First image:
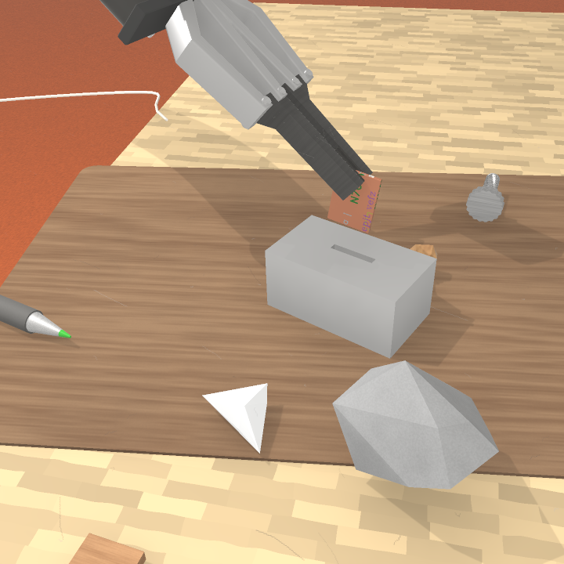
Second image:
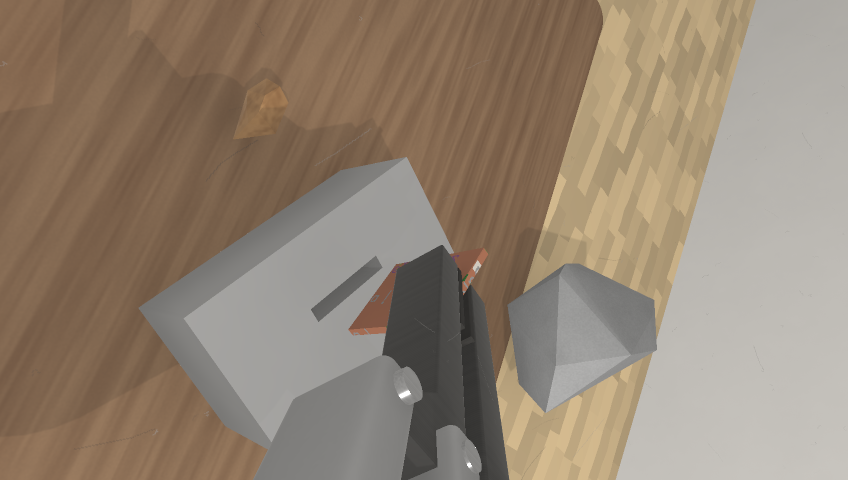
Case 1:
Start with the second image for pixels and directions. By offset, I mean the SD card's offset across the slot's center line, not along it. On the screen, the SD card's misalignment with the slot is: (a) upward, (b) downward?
(b) downward
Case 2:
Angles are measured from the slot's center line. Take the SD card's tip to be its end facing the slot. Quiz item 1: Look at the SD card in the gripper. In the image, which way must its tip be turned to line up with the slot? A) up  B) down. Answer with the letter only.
A
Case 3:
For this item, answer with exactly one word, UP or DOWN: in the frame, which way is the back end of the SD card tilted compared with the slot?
UP
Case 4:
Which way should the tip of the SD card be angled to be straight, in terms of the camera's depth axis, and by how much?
Away from the camera, 3°
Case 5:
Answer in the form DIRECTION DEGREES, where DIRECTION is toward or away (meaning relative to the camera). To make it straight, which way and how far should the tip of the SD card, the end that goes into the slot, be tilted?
away 3
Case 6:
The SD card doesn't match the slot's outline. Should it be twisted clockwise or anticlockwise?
clockwise
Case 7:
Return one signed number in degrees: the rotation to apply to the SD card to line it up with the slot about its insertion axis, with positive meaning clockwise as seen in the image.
9
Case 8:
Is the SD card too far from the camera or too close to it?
Too close to the camera, by 3 mm.
